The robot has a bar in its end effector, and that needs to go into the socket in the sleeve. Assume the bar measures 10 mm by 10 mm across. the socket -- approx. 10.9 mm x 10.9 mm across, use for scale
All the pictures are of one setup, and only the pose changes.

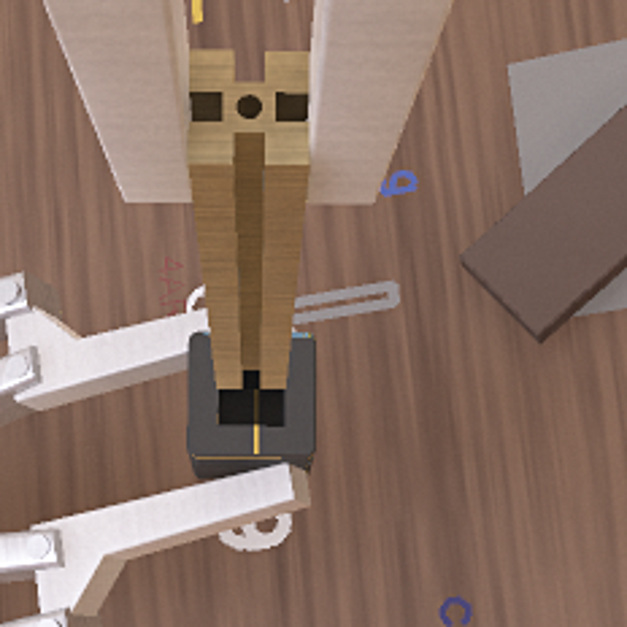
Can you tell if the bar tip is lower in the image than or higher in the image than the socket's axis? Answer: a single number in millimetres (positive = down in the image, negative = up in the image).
0.0

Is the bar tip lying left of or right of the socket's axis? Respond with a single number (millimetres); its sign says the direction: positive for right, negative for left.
0.0

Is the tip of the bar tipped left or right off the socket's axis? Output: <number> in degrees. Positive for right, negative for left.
0.0

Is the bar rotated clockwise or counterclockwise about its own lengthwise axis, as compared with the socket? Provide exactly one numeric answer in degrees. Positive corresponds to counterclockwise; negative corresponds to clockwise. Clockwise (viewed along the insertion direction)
0.0

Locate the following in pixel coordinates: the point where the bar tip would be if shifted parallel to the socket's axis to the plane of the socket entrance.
(251, 393)

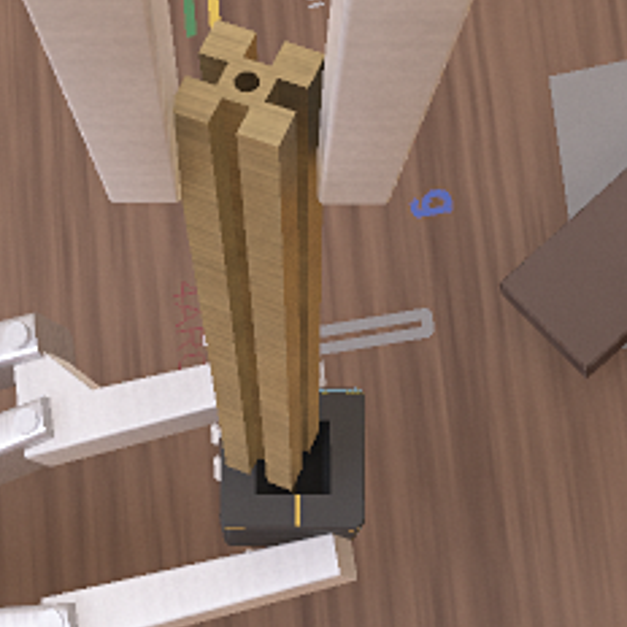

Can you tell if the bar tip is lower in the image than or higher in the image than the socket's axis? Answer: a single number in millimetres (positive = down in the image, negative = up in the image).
-0.6

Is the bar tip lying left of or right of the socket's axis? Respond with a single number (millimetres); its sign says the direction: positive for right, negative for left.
-3.0

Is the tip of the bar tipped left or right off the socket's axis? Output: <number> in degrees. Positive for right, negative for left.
2.4

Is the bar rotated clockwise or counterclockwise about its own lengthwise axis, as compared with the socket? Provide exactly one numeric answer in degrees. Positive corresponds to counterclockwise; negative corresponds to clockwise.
-22.8

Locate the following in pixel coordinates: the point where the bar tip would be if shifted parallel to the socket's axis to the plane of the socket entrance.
(272, 452)

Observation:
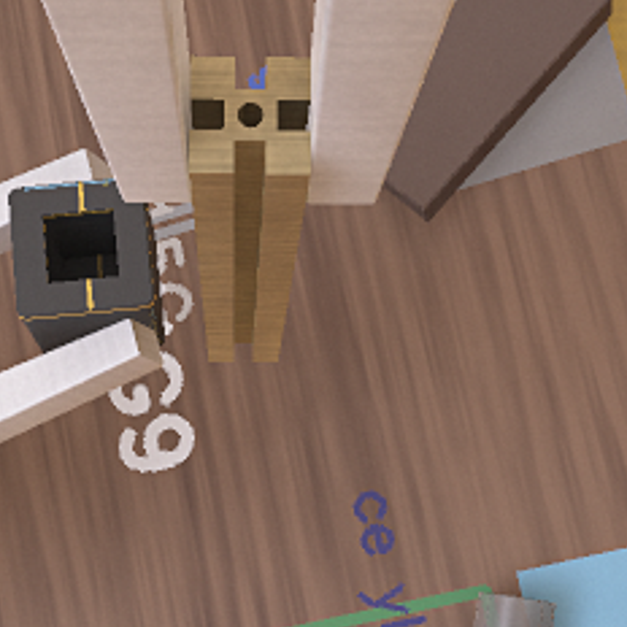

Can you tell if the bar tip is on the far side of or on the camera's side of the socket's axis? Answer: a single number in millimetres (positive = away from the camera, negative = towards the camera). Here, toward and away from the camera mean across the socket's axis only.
-20.5

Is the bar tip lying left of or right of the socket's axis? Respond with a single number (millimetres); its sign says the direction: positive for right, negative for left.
20.8

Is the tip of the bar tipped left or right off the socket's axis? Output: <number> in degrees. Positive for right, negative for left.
-0.1

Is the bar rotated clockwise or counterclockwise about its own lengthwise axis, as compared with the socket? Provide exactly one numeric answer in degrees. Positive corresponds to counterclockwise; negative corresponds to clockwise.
-6.3

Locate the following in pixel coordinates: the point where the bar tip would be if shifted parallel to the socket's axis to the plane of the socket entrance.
(243, 341)

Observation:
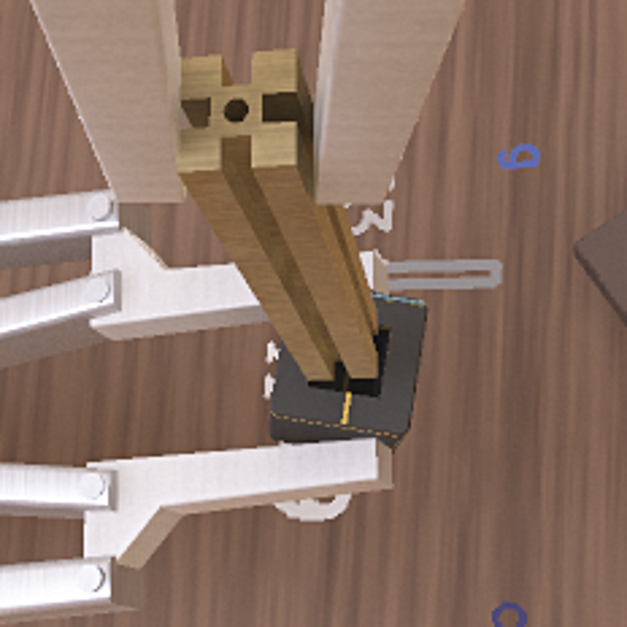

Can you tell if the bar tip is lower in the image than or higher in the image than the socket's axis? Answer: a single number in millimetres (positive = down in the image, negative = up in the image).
-0.3

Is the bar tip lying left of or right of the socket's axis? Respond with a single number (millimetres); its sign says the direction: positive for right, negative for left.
-1.5

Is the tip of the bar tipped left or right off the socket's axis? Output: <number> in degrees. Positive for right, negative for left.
10.1

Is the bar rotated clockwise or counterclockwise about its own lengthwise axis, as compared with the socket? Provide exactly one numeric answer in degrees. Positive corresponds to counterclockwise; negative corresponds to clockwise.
9.0

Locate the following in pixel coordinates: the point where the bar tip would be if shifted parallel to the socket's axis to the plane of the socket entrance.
(339, 355)
